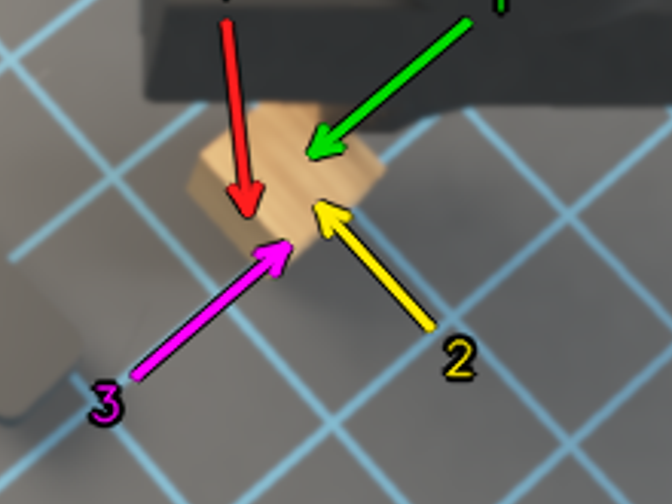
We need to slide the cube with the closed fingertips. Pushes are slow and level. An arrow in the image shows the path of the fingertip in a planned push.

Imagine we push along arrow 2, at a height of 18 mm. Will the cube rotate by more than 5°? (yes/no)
no
